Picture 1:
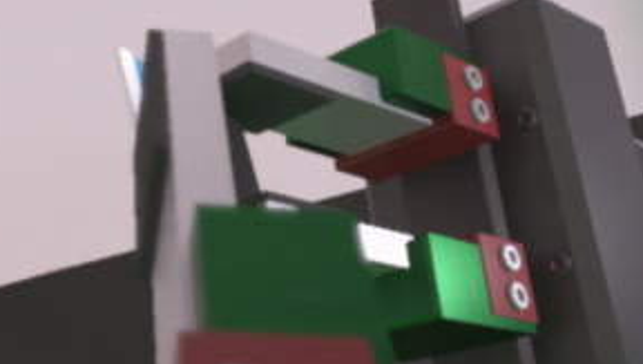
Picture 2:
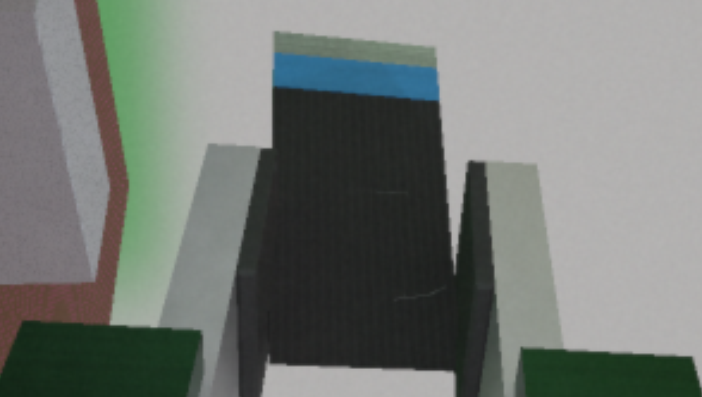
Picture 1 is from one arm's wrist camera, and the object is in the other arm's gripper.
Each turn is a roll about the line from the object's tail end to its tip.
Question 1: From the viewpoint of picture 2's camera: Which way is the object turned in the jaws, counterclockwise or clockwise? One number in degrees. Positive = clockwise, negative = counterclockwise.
8.1

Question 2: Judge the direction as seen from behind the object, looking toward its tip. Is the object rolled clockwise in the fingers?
yes

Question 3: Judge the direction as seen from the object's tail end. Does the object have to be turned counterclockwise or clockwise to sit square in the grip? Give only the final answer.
counterclockwise

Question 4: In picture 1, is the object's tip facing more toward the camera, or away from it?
toward
